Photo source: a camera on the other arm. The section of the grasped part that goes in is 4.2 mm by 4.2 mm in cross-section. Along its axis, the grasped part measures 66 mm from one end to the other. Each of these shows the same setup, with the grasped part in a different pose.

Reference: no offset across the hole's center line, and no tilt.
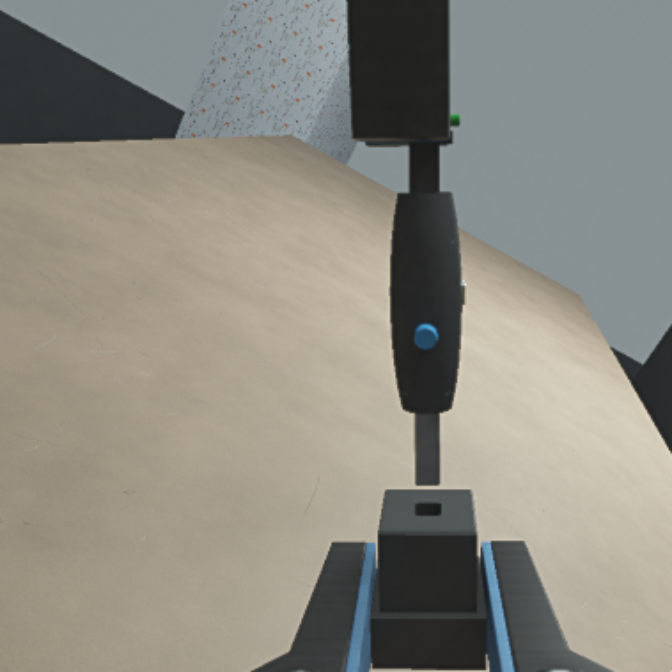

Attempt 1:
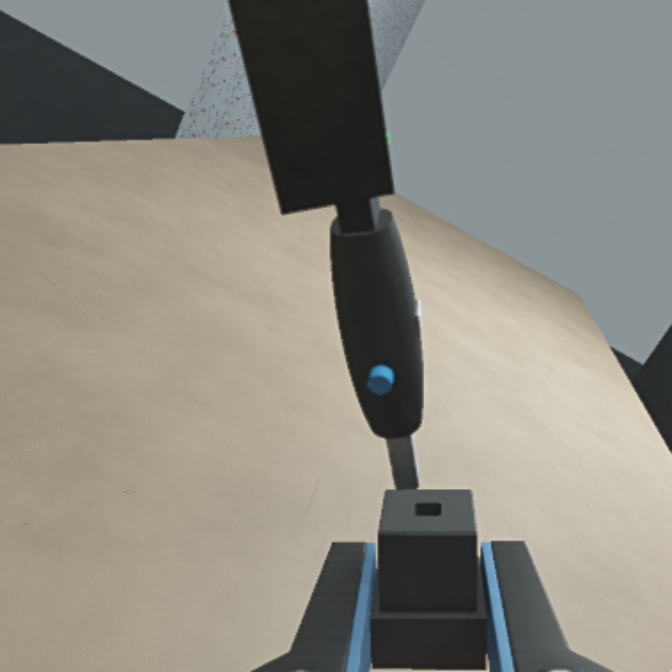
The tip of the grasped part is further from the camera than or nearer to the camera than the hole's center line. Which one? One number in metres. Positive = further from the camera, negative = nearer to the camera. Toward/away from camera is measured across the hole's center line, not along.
0.0012

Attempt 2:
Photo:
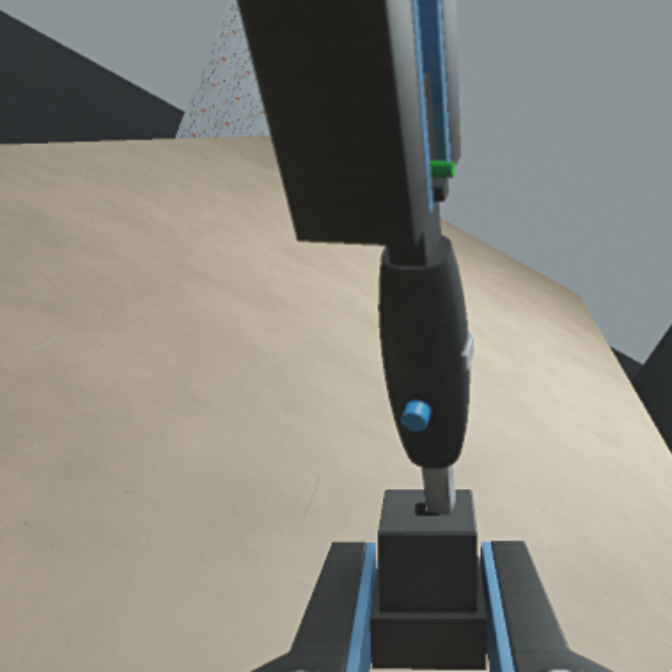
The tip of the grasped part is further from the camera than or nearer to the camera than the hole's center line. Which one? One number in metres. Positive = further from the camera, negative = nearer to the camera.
-0.0039

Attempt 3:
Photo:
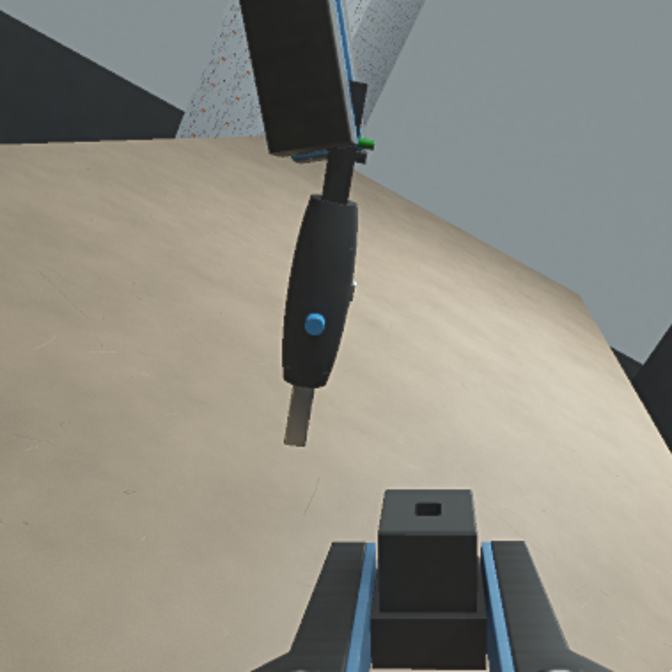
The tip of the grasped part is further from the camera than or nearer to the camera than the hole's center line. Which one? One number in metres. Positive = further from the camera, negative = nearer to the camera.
0.0214

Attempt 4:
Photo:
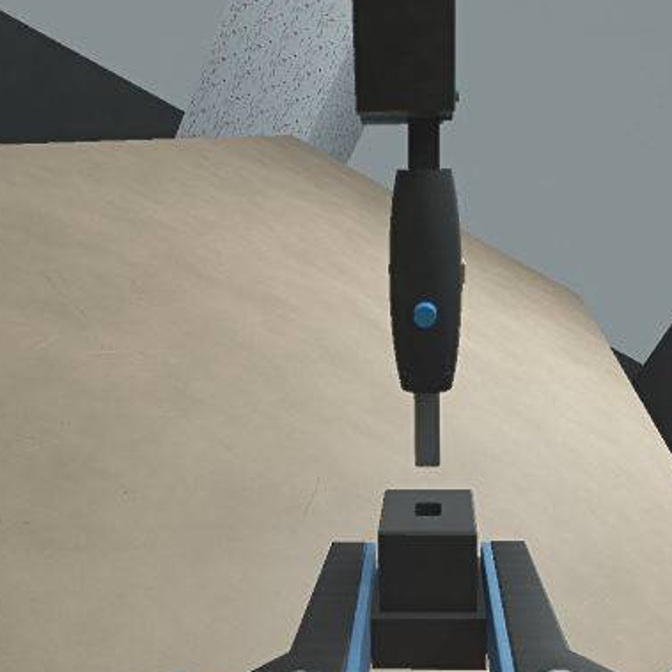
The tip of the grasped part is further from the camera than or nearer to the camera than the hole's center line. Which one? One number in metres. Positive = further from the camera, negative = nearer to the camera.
0.0000

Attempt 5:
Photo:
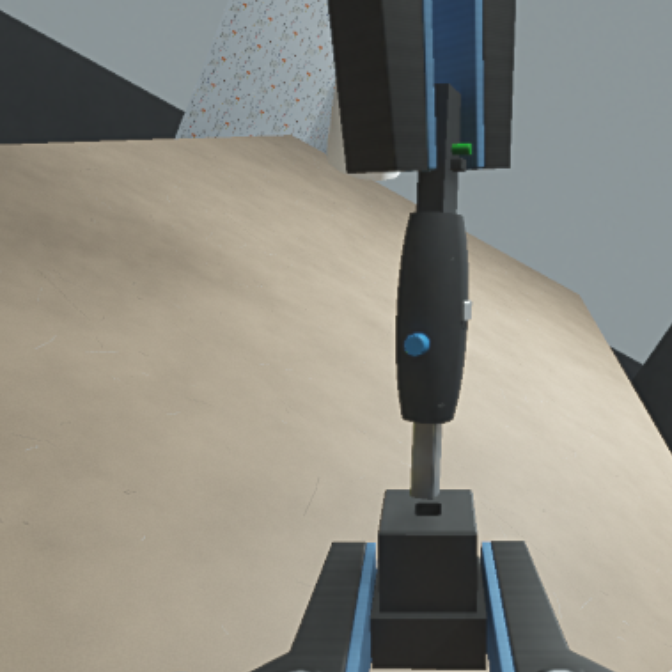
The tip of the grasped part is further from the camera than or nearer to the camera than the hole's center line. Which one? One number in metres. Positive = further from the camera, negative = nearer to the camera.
0.0011

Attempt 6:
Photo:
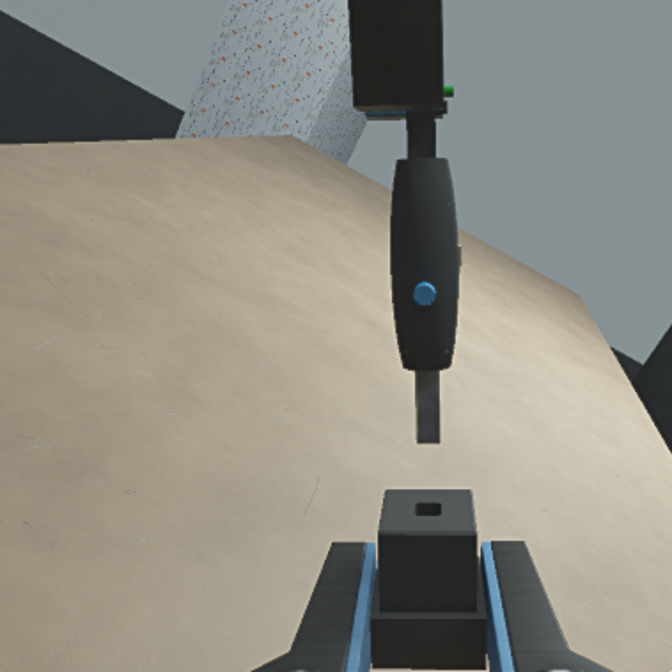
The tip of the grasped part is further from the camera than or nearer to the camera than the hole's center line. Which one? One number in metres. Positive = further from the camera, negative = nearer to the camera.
0.0055

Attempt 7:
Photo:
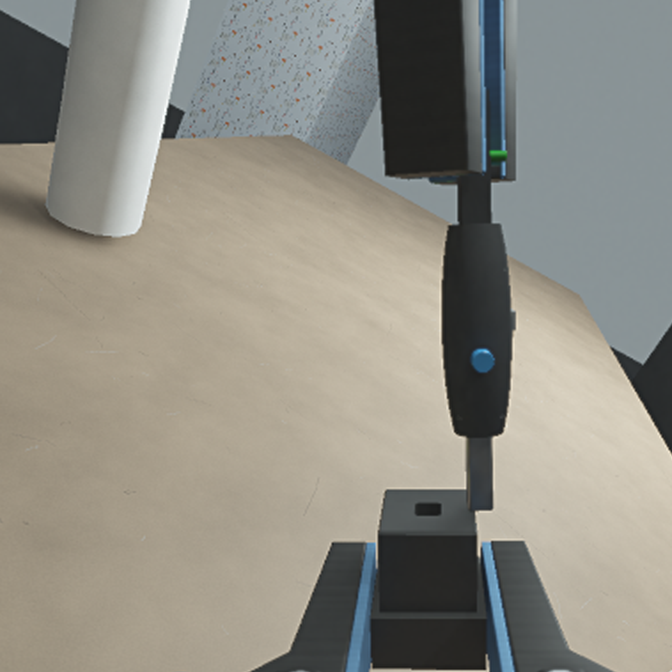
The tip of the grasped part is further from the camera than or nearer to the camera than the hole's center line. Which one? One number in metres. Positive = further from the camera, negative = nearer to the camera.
0.0006
